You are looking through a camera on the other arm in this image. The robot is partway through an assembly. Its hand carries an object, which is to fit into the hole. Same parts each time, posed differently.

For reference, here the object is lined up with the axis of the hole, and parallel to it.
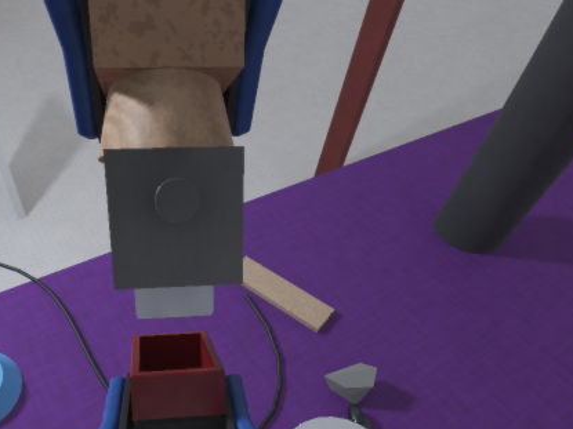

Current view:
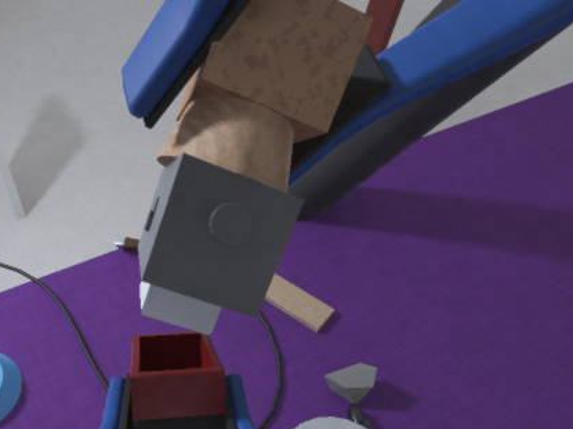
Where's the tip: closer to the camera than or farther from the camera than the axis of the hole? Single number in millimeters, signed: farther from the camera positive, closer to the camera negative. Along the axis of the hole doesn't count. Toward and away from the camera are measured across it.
2
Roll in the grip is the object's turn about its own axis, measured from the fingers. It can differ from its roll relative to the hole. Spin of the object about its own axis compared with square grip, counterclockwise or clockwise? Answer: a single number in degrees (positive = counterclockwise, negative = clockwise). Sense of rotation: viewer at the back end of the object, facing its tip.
-30
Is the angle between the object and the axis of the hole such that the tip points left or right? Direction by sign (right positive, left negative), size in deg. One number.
-21
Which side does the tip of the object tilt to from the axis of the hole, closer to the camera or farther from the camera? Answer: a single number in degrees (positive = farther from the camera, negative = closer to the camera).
-1
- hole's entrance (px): (173, 350)
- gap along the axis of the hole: 10 mm

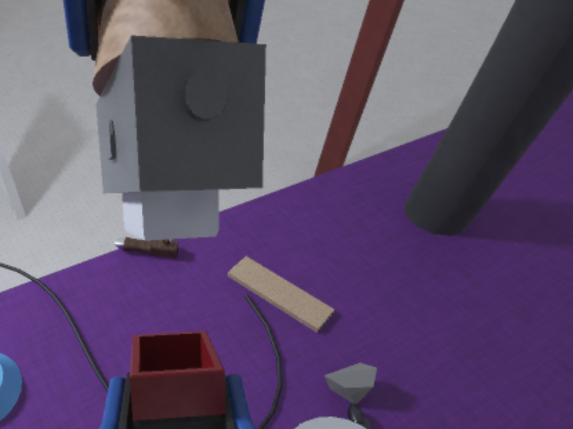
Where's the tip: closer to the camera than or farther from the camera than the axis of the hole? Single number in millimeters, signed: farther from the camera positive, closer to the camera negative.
4
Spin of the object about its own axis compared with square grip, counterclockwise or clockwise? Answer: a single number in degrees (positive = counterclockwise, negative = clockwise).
8
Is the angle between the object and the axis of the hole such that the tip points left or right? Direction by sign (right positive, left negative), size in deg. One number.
0
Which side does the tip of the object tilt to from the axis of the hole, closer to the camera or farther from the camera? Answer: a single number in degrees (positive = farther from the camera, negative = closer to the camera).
0
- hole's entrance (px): (173, 350)
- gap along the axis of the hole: 28 mm

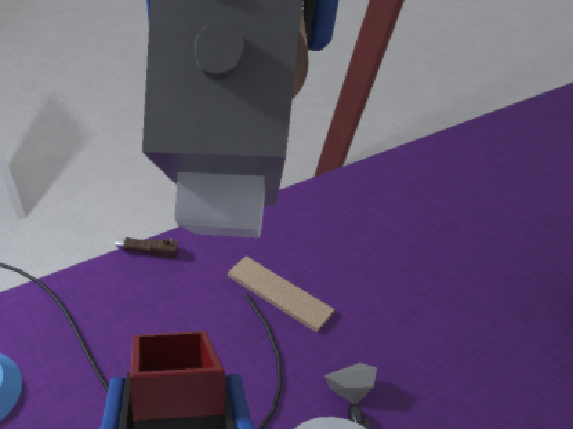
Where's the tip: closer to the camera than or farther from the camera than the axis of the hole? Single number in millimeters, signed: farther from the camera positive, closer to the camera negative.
-4
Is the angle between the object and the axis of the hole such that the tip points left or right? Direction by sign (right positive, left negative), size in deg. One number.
-6
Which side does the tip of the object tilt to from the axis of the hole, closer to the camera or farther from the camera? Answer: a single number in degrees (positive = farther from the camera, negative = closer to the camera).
-9
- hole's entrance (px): (173, 350)
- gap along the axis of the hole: 29 mm

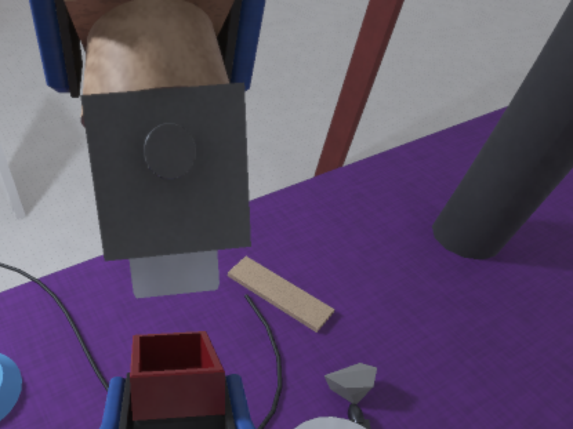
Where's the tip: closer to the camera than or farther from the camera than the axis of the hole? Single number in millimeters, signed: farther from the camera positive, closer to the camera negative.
-8
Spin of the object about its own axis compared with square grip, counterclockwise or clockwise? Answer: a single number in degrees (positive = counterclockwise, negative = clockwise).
0
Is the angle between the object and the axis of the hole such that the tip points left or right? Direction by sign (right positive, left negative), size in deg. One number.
3
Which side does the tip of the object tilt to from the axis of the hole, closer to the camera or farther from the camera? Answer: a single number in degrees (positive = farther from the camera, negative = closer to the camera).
0
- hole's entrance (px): (173, 350)
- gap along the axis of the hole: 19 mm

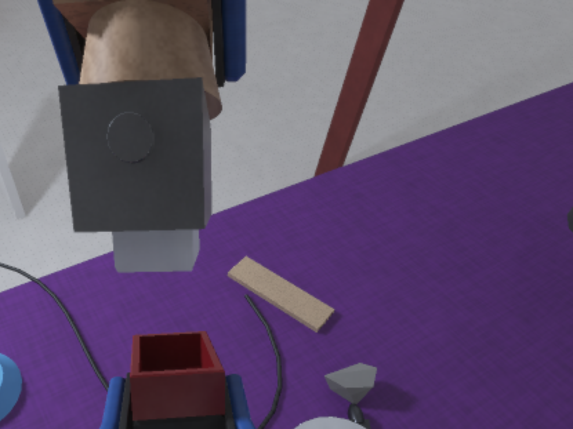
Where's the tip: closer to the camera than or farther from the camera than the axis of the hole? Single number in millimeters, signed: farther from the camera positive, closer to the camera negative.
1
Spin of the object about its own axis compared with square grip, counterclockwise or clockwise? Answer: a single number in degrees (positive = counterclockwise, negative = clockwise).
4
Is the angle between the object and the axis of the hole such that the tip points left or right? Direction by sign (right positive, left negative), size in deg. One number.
0
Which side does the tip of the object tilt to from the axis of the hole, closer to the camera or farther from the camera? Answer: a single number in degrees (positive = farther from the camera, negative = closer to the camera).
0
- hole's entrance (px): (173, 350)
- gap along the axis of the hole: 22 mm

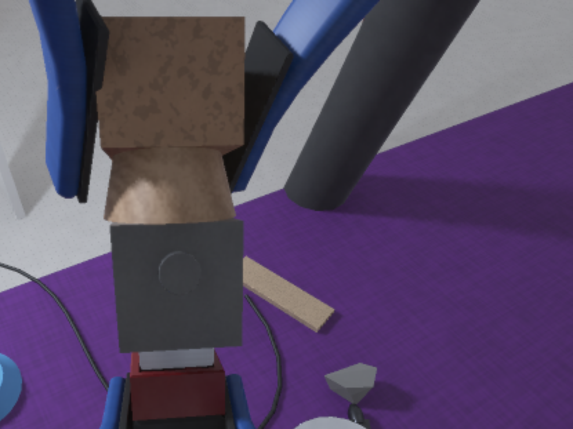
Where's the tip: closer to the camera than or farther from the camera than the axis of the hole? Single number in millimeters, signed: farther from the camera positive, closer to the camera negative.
0
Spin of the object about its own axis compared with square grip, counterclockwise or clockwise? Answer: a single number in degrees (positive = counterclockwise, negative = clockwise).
-23
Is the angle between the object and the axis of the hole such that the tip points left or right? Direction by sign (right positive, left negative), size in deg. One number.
0
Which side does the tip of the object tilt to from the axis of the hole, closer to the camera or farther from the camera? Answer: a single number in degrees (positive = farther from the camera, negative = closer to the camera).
0
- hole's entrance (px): (173, 350)
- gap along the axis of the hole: 0 mm

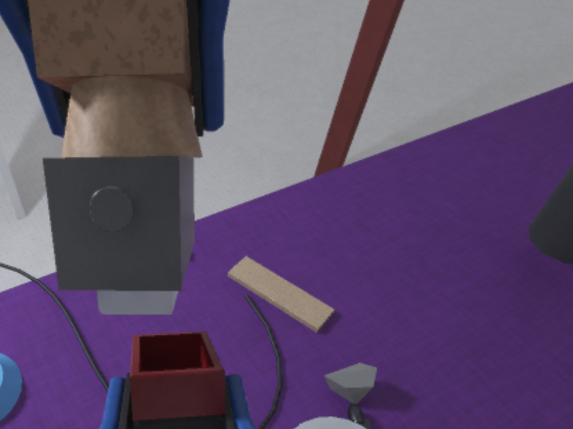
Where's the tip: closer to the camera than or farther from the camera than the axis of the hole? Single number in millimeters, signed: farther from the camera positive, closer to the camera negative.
4
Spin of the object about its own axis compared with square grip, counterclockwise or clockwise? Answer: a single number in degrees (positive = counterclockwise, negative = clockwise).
2
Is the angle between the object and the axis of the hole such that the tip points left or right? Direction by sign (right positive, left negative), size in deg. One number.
-1
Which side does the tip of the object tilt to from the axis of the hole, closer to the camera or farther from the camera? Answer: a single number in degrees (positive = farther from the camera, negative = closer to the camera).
4
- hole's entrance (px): (173, 350)
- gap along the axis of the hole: 13 mm
